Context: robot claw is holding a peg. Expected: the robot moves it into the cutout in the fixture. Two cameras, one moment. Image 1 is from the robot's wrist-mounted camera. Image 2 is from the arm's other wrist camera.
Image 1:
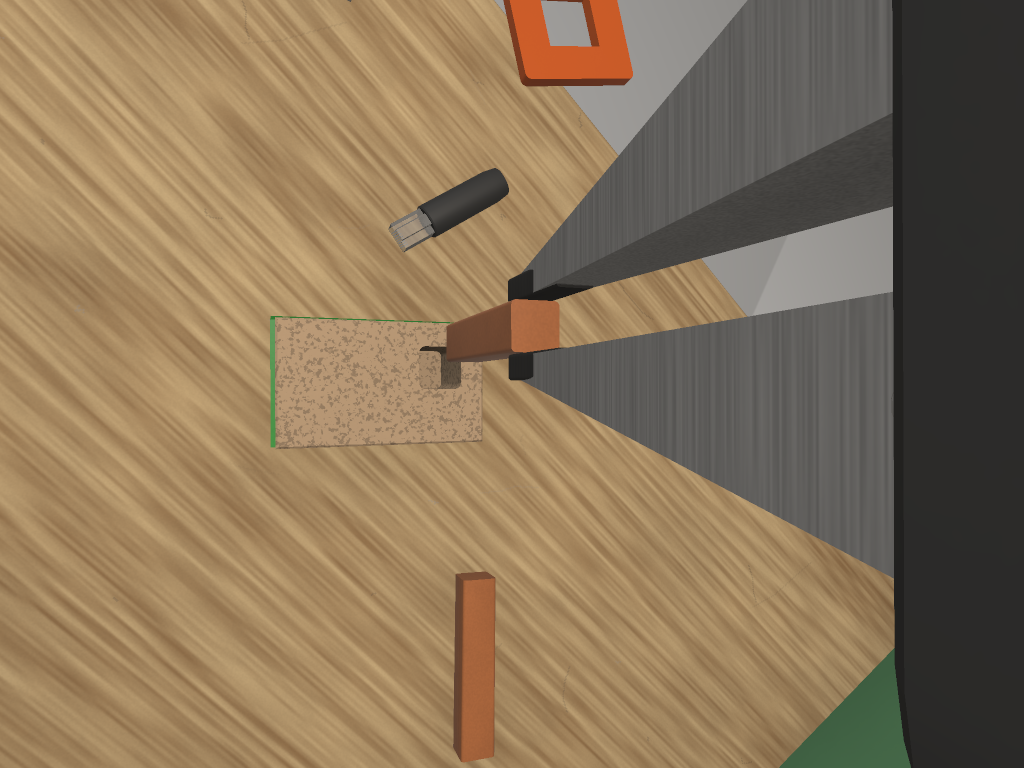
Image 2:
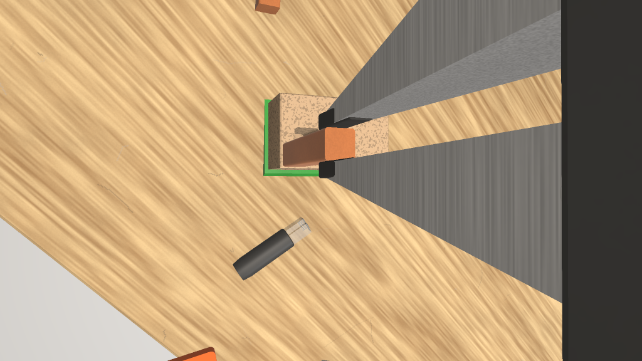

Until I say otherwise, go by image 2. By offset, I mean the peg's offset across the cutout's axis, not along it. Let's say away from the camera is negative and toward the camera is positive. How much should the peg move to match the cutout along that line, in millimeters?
-11.0 mm
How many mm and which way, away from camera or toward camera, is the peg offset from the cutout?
11.0 mm toward the camera.
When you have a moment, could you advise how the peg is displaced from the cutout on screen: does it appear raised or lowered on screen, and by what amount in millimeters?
Lowered, 6.2 mm
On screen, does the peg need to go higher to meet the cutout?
Yes
